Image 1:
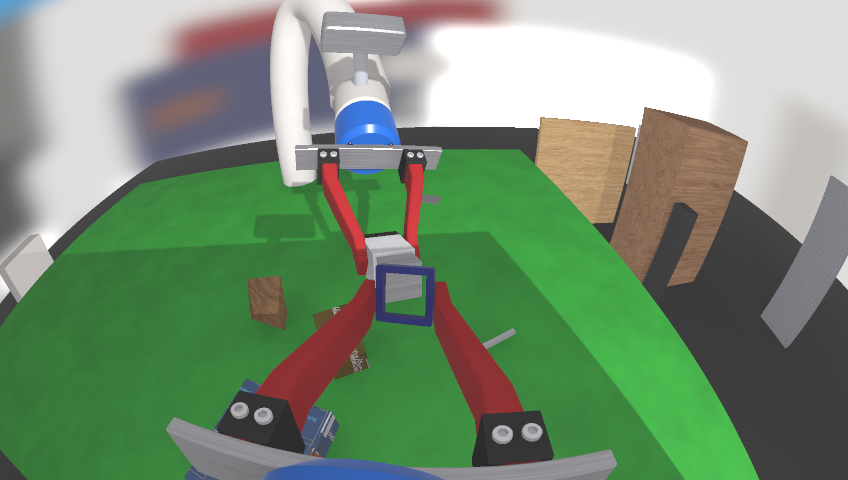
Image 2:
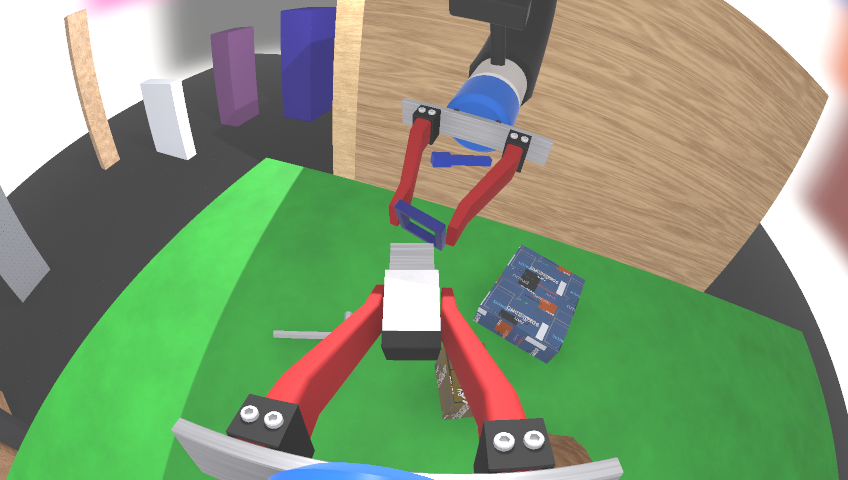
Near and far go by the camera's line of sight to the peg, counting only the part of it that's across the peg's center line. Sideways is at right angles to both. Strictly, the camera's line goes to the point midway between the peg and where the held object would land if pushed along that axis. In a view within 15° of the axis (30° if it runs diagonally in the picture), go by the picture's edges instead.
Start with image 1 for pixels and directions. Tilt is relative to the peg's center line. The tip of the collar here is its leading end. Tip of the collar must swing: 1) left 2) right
1
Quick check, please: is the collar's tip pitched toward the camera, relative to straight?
No
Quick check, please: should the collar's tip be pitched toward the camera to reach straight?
Yes
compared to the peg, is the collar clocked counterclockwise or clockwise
clockwise
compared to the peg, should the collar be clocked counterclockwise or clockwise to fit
counterclockwise
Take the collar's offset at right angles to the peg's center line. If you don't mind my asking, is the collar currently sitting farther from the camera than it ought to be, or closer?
closer
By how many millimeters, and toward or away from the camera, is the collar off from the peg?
3.0 mm toward the camera.
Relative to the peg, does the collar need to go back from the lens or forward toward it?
Back from the lens, 3.0 mm.
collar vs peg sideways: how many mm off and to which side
2.4 mm, left
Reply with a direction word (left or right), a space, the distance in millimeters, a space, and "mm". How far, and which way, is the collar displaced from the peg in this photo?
left 2.4 mm
